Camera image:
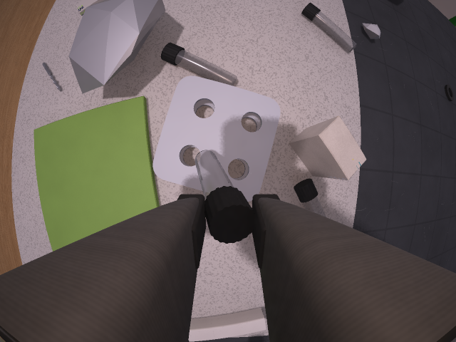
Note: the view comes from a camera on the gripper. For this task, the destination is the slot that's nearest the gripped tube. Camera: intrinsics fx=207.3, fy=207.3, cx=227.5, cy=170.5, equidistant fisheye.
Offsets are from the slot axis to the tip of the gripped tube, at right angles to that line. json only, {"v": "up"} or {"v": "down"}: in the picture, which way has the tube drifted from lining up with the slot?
{"v": "down"}

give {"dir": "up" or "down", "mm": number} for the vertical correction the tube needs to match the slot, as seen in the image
{"dir": "up", "mm": 2.7}

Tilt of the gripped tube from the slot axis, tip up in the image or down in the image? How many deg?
21° up

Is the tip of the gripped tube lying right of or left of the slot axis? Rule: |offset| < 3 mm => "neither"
Right

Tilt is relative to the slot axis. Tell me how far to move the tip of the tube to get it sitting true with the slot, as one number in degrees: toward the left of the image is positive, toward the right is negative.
-10°

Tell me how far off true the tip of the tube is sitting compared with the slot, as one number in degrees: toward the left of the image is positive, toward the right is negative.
10°

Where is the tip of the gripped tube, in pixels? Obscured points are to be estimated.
[205, 159]

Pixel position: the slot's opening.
[189, 155]

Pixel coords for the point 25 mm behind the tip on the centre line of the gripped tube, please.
[213, 179]

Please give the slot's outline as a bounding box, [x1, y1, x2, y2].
[179, 145, 200, 166]

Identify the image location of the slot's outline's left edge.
[179, 155]

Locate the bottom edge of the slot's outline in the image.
[189, 166]

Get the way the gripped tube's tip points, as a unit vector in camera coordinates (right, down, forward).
[-0.24, -0.39, 0.89]

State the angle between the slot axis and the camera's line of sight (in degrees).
7

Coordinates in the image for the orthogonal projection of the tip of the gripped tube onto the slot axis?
[188, 155]

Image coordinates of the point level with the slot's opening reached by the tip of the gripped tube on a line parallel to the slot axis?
[206, 160]

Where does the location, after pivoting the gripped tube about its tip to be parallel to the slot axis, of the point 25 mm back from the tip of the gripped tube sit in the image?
[203, 158]
